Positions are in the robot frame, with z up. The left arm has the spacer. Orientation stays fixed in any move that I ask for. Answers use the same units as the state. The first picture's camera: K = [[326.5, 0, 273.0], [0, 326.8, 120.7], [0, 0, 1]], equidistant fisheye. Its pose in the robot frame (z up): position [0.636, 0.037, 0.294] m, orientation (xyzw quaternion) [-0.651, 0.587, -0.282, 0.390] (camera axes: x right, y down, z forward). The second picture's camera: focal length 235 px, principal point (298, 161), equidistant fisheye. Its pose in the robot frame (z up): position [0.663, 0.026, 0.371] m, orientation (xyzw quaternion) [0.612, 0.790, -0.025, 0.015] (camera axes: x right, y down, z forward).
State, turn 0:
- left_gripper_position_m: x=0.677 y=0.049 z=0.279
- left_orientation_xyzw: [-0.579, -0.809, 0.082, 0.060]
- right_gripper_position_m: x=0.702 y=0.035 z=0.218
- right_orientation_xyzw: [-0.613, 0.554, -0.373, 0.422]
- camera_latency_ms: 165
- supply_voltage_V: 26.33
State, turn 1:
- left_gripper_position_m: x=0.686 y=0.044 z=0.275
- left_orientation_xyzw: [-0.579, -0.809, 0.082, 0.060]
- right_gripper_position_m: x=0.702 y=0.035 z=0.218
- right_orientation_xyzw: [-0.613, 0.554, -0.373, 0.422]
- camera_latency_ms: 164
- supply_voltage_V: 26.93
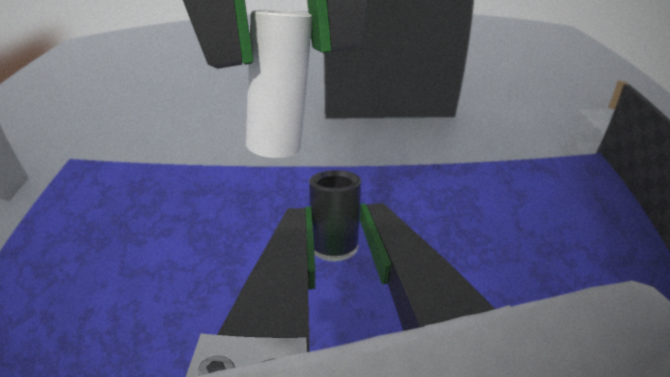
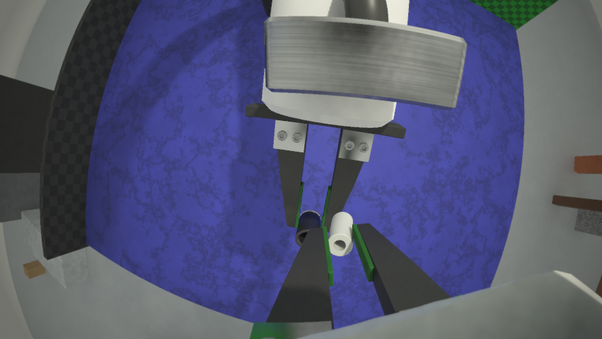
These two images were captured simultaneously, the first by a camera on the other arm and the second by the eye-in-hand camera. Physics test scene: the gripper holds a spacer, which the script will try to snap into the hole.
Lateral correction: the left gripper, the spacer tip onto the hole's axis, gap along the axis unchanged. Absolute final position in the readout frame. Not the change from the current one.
x=0.716 y=0.032 z=0.264
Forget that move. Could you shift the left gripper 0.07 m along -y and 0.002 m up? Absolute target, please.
x=0.686 y=-0.026 z=0.277
